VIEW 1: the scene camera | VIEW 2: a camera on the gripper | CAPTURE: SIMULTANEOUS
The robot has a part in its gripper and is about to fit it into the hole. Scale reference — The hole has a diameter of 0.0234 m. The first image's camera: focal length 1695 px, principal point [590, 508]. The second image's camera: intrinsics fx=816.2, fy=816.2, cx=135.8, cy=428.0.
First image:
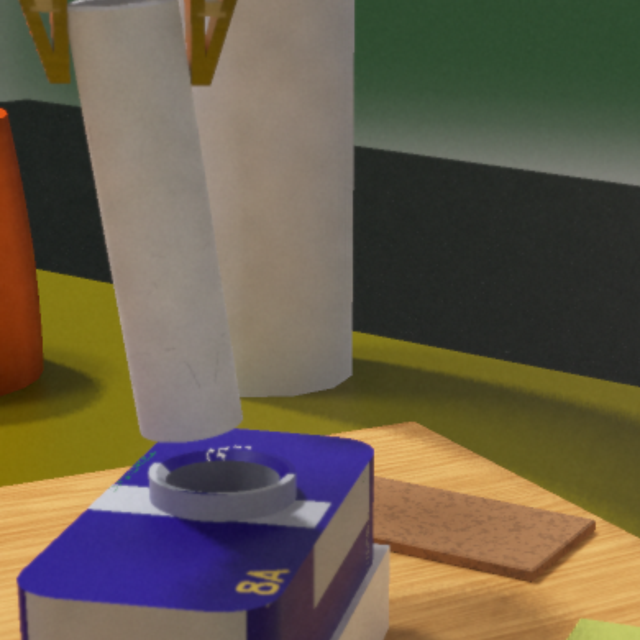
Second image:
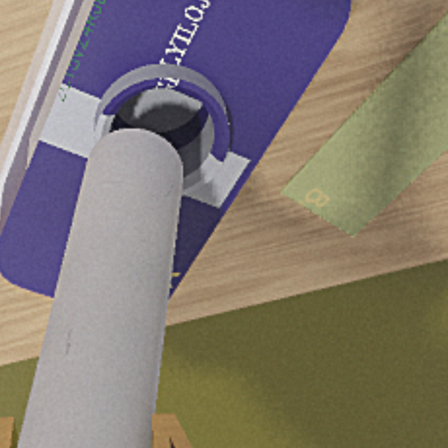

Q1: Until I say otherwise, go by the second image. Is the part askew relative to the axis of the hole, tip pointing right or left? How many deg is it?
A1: Right, 8°

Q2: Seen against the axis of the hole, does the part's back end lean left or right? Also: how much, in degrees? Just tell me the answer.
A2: Left, 8°
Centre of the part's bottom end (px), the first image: [191, 424]
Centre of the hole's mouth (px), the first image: [223, 470]
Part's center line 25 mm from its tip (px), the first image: [172, 306]
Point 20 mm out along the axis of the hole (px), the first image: [221, 377]
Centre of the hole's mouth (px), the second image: [161, 142]
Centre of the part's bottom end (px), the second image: [135, 172]
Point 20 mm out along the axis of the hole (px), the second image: [166, 198]
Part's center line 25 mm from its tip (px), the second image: [121, 249]
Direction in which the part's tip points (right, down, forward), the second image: [0.11, -0.79, 0.61]
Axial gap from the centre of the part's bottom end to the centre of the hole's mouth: 10.5 mm
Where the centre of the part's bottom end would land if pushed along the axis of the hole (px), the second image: [134, 143]
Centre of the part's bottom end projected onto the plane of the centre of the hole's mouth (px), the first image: [193, 472]

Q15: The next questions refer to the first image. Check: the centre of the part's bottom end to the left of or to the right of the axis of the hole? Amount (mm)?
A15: Left, 6.1 mm

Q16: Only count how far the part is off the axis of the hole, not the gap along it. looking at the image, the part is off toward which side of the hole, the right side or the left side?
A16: the left side
